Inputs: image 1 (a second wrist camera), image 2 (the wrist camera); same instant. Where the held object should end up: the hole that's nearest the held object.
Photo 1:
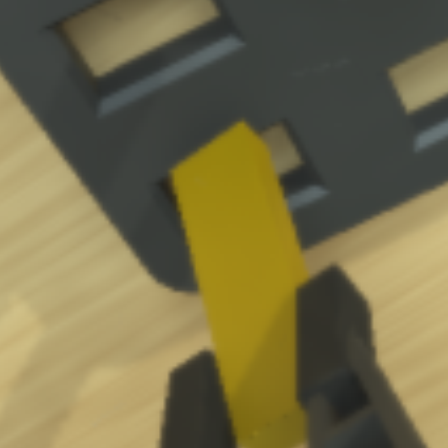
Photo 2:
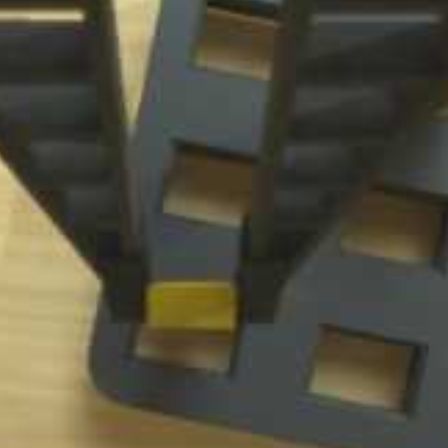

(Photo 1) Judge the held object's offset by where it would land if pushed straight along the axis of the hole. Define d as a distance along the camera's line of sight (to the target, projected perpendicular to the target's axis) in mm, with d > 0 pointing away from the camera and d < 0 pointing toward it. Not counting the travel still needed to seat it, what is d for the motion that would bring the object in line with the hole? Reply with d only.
8.5

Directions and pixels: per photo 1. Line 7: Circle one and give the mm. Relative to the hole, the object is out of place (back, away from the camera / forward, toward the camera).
Forward, toward the camera, 8.5 mm

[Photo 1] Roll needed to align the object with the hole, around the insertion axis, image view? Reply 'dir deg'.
cw 11

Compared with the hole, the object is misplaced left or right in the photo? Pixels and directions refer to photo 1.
Left

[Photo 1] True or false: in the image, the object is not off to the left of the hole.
False
